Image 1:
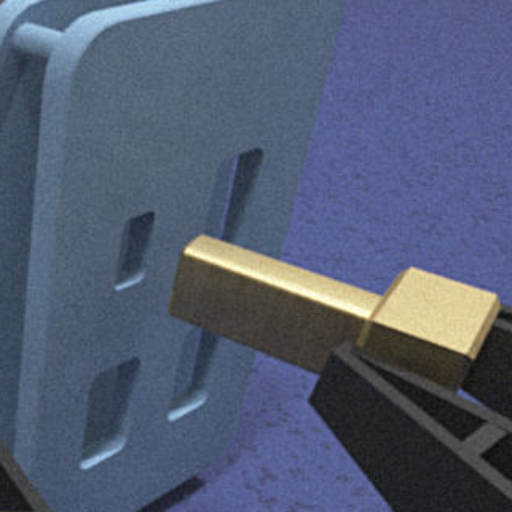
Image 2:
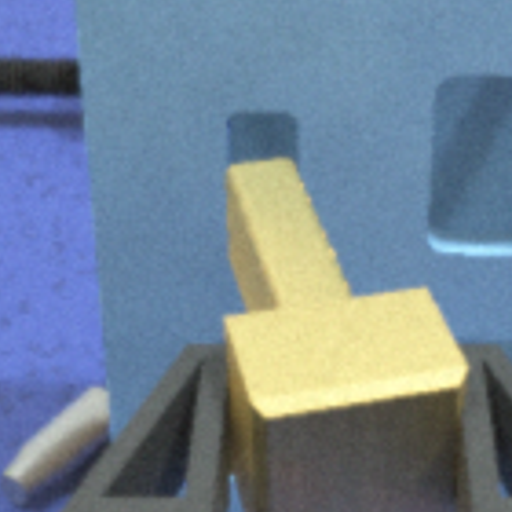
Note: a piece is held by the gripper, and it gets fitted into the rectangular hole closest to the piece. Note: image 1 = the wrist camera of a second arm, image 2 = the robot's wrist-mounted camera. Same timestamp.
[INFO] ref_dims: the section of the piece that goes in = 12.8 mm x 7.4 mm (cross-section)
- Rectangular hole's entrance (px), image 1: (134, 250)
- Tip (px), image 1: (181, 273)
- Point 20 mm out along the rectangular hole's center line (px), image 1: (234, 299)
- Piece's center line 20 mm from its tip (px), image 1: (305, 320)
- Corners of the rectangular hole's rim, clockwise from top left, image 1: (123, 221), (156, 208), (144, 278), (113, 292)
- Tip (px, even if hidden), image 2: (259, 208)
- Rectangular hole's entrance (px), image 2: (263, 164)
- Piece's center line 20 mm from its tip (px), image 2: (302, 319)
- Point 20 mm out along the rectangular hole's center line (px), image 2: (254, 258)
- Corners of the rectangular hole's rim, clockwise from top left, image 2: (227, 110), (298, 111), (298, 216), (229, 215)
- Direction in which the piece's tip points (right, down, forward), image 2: [-0.25, -0.54, 0.80]
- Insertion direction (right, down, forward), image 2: [0.00, -0.51, 0.86]
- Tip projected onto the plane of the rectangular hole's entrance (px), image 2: (263, 165)
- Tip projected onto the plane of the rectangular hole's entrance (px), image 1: (134, 251)
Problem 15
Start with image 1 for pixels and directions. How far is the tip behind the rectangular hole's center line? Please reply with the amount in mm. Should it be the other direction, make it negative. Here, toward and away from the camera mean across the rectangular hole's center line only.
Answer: 0.1
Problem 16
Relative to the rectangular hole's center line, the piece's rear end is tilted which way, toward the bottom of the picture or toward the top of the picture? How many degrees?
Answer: 5.1° up
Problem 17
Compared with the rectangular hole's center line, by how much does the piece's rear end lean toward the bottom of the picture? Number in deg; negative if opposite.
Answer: -5.1
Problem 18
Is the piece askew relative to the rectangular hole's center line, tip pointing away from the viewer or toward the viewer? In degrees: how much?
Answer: 13.9° toward
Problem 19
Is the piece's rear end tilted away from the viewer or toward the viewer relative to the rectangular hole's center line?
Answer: Away
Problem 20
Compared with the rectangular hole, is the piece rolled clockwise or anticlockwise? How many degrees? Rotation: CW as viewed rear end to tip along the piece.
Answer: 0.9° anticlockwise
